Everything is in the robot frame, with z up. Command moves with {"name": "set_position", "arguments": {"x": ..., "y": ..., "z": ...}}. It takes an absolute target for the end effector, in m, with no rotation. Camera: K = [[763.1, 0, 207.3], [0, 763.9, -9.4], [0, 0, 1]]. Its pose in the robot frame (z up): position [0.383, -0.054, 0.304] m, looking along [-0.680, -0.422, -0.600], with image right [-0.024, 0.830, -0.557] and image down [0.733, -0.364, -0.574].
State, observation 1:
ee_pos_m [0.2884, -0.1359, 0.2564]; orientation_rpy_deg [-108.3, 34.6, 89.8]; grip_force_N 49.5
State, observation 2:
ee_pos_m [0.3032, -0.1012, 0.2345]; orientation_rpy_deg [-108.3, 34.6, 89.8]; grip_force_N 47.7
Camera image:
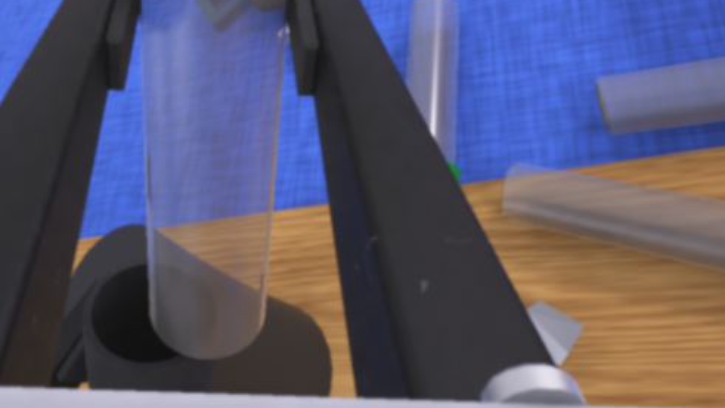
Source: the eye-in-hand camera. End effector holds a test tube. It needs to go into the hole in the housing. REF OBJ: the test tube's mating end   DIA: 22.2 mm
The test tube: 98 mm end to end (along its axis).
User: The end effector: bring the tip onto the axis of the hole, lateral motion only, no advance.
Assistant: {"name": "set_position", "arguments": {"x": 0.3021, "y": -0.1107, "z": 0.2406}}
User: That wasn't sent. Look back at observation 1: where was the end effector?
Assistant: [0.2884, -0.1359, 0.2564]
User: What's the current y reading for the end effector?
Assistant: -0.1012 m
